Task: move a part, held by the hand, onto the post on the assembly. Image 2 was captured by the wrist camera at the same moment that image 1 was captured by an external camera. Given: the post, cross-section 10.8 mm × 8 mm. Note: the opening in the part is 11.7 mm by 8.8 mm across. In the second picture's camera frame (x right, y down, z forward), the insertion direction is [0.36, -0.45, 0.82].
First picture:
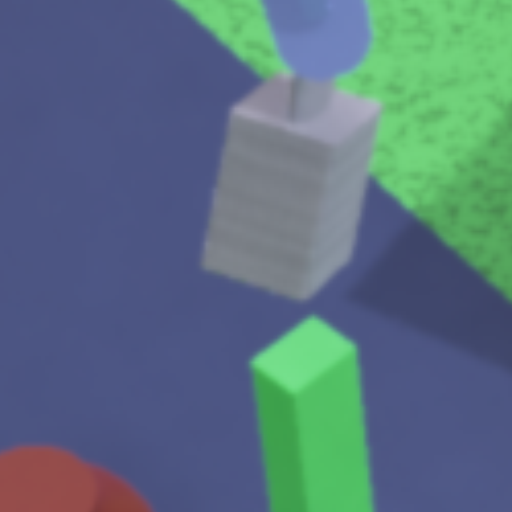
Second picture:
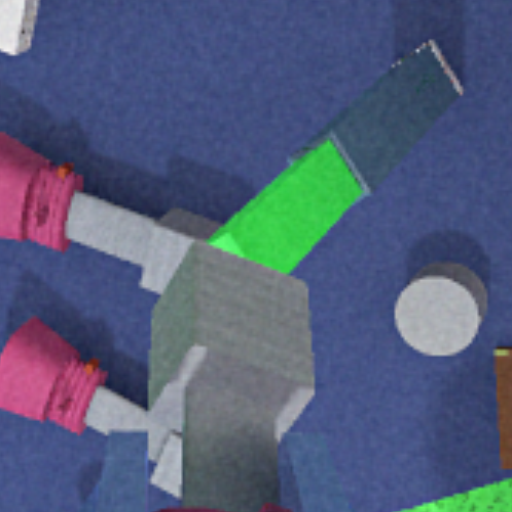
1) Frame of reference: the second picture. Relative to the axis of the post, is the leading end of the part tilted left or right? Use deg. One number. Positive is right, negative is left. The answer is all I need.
-19

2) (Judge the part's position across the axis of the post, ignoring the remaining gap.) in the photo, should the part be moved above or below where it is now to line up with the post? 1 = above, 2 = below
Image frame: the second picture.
2

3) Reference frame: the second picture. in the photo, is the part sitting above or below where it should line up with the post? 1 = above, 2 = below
1

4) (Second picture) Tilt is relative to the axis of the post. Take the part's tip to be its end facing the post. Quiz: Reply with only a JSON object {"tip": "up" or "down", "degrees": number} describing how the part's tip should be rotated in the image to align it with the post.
{"tip": "down", "degrees": 17}

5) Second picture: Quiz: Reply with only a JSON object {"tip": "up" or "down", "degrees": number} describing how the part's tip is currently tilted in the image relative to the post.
{"tip": "up", "degrees": 17}

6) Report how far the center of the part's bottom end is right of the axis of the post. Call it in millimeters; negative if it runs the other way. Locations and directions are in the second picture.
4.6

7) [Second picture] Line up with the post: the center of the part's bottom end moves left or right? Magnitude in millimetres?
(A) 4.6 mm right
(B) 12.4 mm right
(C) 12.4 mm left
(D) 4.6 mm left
D

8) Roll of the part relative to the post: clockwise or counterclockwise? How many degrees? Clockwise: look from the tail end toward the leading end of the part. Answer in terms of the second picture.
25° counterclockwise

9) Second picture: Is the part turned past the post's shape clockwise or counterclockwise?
counterclockwise

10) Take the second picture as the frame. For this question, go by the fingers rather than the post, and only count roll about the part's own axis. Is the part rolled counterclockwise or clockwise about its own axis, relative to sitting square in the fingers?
clockwise

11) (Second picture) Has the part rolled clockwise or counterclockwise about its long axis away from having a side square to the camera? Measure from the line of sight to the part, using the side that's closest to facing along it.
clockwise
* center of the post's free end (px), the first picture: (303, 354)
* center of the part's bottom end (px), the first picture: (276, 262)
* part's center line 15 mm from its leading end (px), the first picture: (298, 155)
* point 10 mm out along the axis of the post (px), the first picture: (297, 301)
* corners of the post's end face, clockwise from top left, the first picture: (251, 362), (313, 316), (355, 347), (293, 393)
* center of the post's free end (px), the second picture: (228, 276)
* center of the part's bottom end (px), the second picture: (229, 297)
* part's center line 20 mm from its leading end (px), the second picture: (230, 396)
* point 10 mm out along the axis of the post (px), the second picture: (204, 299)
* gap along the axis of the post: 12.7 mm
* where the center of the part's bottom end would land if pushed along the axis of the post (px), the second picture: (258, 267)
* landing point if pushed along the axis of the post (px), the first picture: (284, 330)

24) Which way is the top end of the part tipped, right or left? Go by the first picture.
It's tipped right.

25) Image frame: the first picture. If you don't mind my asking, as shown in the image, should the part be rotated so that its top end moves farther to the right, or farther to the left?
Its top end should move 17° farther to the left.
